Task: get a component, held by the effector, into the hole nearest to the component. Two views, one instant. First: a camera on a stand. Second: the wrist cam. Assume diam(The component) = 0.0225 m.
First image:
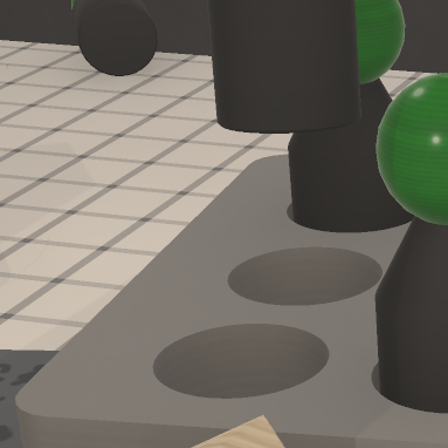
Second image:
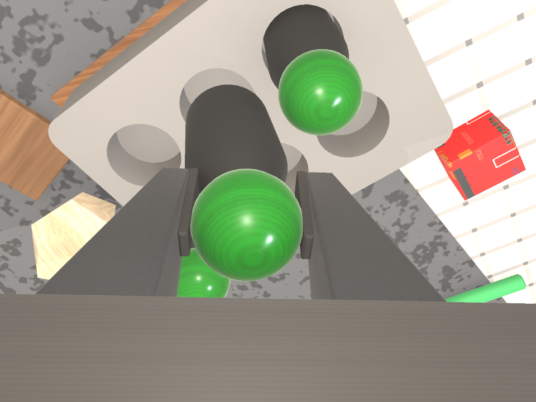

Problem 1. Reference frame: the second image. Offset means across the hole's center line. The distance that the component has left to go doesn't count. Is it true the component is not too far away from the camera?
Yes
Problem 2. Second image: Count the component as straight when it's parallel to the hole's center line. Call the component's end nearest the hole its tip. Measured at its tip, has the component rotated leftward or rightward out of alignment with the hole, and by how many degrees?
Leftward, 4°
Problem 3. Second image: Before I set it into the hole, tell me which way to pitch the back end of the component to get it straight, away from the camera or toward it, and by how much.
Away from the camera by 6°
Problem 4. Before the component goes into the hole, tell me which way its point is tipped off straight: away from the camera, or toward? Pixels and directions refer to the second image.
Away
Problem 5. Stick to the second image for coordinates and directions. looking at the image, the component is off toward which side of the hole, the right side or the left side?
the right side
